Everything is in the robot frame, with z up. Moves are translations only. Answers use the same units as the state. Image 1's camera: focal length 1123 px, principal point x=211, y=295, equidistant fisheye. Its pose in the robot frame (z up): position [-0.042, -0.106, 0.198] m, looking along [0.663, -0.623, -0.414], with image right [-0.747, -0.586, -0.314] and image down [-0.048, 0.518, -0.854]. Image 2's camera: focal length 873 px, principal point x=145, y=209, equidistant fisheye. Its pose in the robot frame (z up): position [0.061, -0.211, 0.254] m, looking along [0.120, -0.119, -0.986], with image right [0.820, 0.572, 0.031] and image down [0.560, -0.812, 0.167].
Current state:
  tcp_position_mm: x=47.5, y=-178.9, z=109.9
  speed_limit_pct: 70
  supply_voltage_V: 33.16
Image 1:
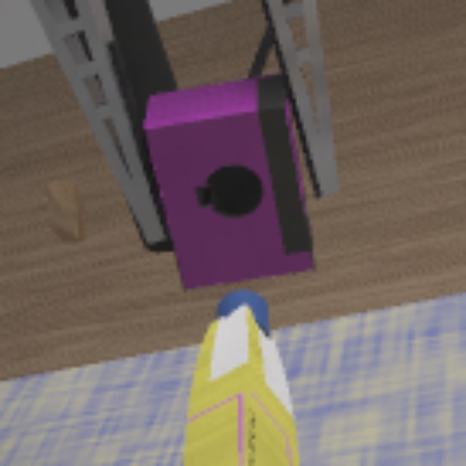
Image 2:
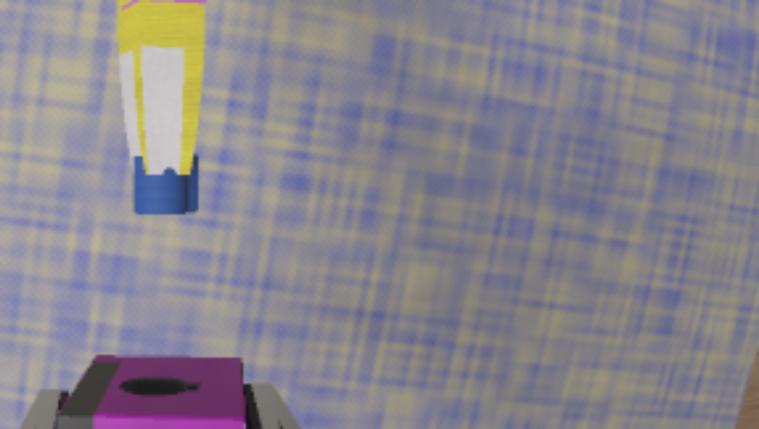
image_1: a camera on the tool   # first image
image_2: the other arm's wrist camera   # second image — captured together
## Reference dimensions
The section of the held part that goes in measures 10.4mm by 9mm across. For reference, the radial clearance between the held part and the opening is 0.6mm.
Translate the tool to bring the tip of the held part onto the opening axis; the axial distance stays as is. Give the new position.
x=45.8, y=-179.0, z=119.5
